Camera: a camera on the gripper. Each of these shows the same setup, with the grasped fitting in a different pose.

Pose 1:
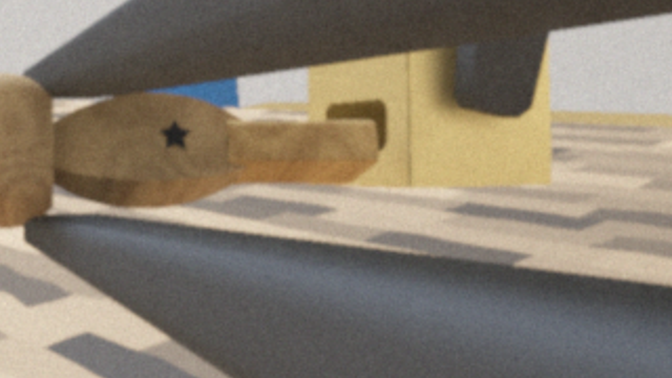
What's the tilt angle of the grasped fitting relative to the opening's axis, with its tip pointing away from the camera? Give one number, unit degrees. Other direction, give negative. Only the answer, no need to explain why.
-19
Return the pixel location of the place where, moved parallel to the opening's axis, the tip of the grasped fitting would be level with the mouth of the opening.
[403, 152]

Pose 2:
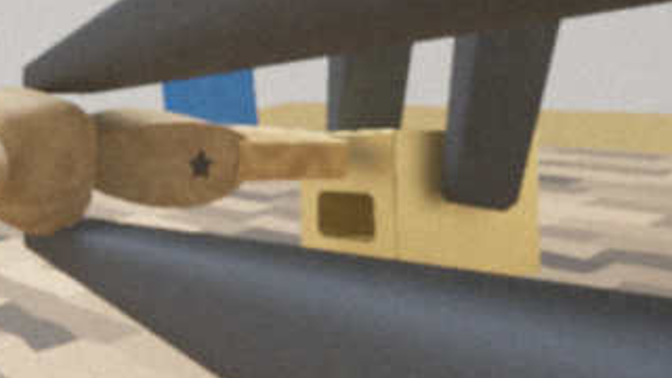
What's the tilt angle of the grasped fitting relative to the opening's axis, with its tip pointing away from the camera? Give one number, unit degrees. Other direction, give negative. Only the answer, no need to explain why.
3
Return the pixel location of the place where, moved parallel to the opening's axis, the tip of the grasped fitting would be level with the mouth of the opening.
[337, 153]

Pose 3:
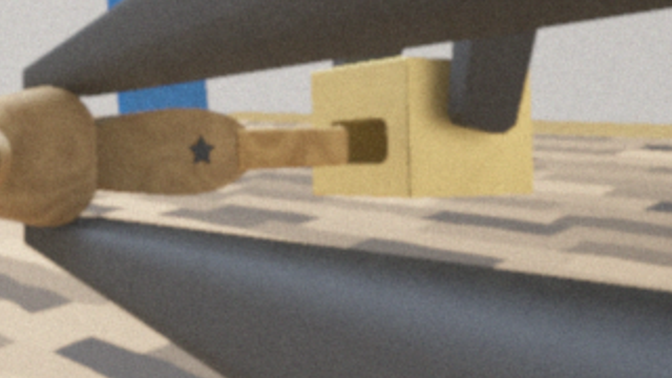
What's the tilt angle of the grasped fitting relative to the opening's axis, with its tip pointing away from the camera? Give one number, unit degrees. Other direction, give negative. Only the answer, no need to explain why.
1
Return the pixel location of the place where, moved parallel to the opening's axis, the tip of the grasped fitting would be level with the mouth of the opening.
[378, 146]

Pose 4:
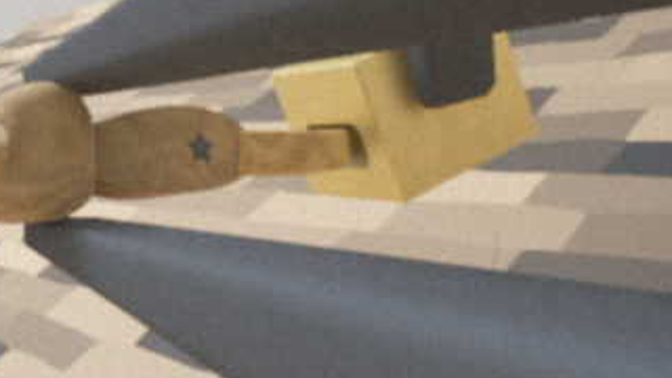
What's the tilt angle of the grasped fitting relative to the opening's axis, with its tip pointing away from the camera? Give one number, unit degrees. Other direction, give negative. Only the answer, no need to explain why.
12
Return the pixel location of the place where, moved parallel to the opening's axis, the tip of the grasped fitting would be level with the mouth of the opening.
[337, 146]

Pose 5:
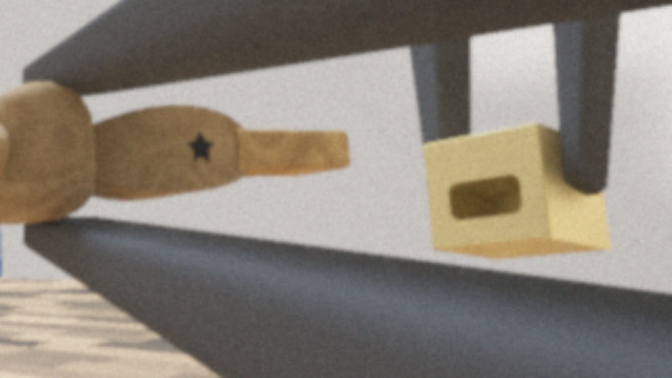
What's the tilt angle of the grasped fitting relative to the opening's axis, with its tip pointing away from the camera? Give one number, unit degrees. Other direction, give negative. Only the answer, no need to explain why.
-13
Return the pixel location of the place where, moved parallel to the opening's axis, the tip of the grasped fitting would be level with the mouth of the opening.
[496, 195]
